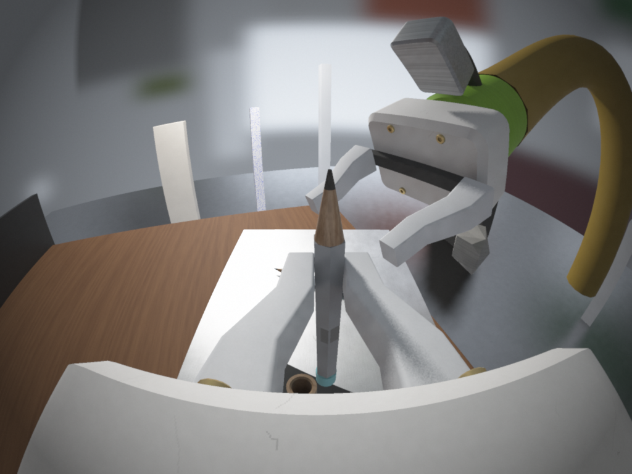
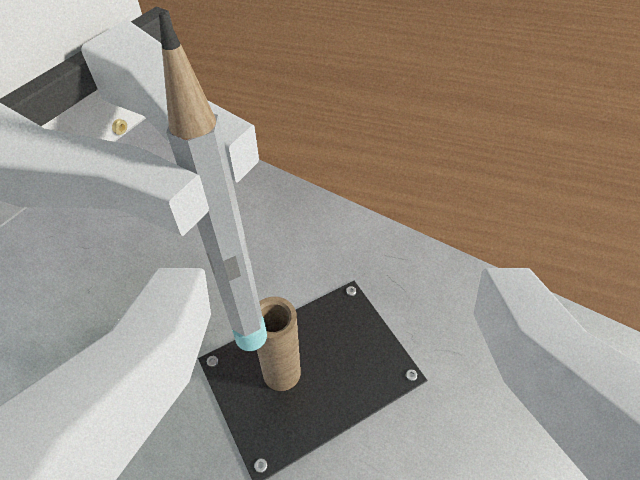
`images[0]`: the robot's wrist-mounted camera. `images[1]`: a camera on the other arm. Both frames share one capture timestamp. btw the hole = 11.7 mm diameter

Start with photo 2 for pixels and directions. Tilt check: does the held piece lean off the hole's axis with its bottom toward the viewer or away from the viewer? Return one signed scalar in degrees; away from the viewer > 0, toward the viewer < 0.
-2.1

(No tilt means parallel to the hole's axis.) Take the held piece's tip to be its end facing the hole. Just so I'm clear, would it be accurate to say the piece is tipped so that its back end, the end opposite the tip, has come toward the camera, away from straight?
No

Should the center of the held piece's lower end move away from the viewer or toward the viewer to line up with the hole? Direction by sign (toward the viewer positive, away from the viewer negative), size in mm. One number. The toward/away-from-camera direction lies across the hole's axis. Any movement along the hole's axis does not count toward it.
-10.2

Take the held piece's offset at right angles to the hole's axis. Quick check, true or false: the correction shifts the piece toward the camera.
False

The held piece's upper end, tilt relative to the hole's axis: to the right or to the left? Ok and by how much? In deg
left, 0.8°

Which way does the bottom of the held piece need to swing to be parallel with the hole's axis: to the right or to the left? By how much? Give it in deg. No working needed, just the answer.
left, 0.8°
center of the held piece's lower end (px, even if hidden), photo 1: (325, 378)
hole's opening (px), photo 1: (301, 386)
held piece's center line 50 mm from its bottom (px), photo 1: (327, 323)
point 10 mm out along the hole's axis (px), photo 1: (300, 378)
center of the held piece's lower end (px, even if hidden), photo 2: (251, 337)
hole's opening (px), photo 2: (273, 316)
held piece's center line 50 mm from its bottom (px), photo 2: (226, 248)
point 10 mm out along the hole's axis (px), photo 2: (271, 303)
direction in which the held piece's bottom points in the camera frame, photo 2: [0.02, 0.63, 0.78]
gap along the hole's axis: 7.3 mm
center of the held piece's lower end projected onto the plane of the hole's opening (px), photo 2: (253, 346)
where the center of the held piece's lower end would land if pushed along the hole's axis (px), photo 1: (325, 384)
